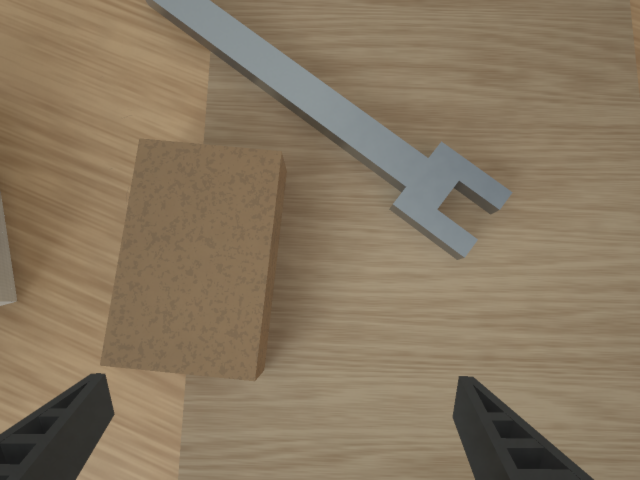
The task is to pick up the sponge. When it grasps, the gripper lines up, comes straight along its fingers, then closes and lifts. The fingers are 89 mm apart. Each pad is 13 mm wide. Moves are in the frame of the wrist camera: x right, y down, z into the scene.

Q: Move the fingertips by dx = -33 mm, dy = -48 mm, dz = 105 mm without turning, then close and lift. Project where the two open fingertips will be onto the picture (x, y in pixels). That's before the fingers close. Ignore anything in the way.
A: [151, 224] and [324, 225]

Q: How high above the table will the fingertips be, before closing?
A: 14 mm

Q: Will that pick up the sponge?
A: No.

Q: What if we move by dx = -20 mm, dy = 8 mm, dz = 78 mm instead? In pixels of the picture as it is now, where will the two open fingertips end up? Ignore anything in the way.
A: [156, 347] and [353, 348]

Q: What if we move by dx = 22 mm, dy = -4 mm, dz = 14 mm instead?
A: [211, 361] and [516, 363]

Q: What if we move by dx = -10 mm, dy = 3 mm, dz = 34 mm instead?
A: [133, 366] and [393, 368]

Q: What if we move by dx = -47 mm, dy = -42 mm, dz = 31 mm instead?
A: [17, 233] and [283, 234]

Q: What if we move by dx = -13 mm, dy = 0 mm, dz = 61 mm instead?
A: [156, 337] and [373, 338]

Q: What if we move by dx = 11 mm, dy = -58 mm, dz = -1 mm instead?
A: [151, 168] and [499, 170]

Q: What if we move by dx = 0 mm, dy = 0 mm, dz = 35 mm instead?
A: [162, 355] and [421, 357]
